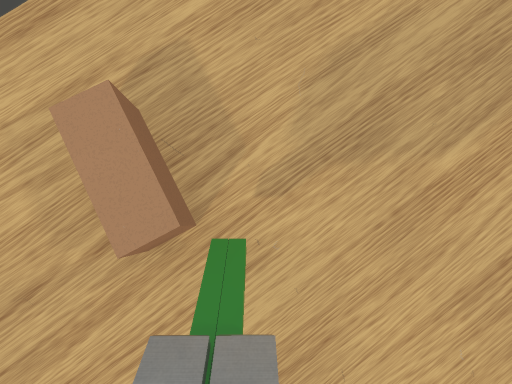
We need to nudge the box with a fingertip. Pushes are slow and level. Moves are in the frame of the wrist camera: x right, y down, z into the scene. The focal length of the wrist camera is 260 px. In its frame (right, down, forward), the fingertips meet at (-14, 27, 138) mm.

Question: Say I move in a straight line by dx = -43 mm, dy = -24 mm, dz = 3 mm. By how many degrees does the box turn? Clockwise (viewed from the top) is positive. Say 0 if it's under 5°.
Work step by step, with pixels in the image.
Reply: The push goes from (229, 243) to (149, 198).
In the image, it goes mostly left.
The center of mass is at (129, 172). Projected to the push's height, it's at (123, 169).
The push's line passes below the center of mass.
Pushing left, below the center of mass, turns it clockwise.
Answer: 23
